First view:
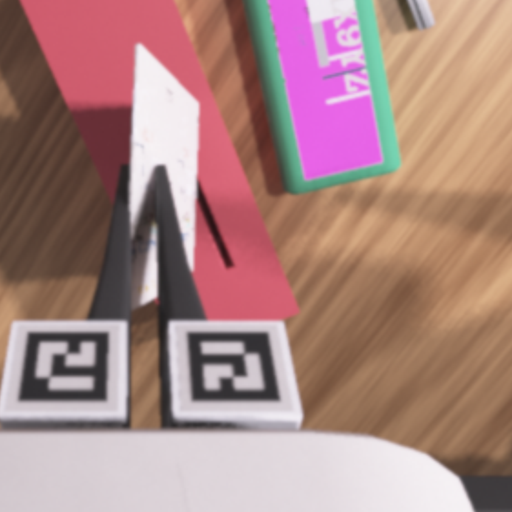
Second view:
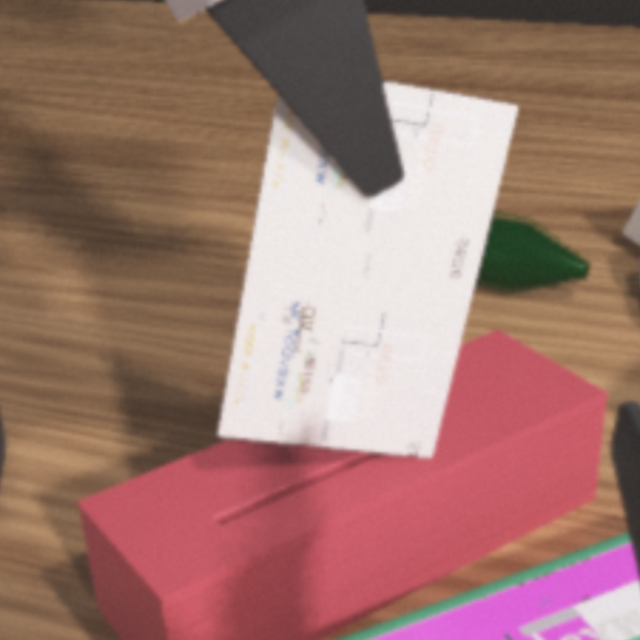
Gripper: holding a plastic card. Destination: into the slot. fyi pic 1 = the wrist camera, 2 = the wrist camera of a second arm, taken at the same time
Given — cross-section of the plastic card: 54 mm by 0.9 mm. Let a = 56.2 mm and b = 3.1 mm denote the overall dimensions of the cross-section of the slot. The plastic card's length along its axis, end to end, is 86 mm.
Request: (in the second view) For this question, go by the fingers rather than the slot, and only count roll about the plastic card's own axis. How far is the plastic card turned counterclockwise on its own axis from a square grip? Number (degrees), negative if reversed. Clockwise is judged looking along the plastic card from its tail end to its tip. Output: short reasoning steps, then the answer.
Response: Across its tip, its midline runs from (223, 436) to (425, 456)
Square in the fingers, that would run from (224, 437) to (424, 455)
So it's rolled about 2° clockwise
So: -2

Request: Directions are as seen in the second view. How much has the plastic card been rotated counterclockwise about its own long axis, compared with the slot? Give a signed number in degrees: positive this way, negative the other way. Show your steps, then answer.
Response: Across its tip, its midline runs from (223, 436) to (425, 456)
Matched to the slot, that would run from (238, 453) to (406, 440)
So it's rolled about 23° clockwise
So: -23

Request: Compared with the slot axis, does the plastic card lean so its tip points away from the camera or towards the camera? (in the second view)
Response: Towards

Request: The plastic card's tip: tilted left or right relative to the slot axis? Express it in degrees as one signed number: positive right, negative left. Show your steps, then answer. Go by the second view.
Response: Tip at (327, 446)
50 mm back along its center line: (369, 246)
If it were straight, that would be at (317, 260)
The difference has a component of 53.6 px right
At about 4.47 px/mm, that's 53.6 / 4.47 = 12.0 mm
Its tail end leans asin(12.0 / 50) = 14° that way, so its tip points left
So: -14

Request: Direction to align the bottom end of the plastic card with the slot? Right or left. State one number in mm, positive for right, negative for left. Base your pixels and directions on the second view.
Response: -3.0

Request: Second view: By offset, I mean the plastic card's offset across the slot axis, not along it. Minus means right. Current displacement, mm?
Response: -3.0 mm

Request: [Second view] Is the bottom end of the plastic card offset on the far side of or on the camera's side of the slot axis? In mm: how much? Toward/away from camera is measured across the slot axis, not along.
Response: Far side, 2.1 mm
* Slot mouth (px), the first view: (198, 193)
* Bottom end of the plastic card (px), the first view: (194, 189)
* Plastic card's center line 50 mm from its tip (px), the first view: (165, 183)
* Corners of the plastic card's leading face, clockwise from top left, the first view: (196, 107), (198, 107), (192, 271), (189, 270)
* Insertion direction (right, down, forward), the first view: [0.04, -0.25, 0.97]
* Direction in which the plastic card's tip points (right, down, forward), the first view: [0.22, 0.03, 0.97]
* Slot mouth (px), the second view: (316, 477)
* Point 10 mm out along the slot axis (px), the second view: (314, 443)
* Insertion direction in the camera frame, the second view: [0.06, 0.82, 0.57]
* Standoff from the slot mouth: 7.5 mm
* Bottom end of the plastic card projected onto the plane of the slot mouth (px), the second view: (328, 471)
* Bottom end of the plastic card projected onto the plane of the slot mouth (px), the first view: (193, 183)
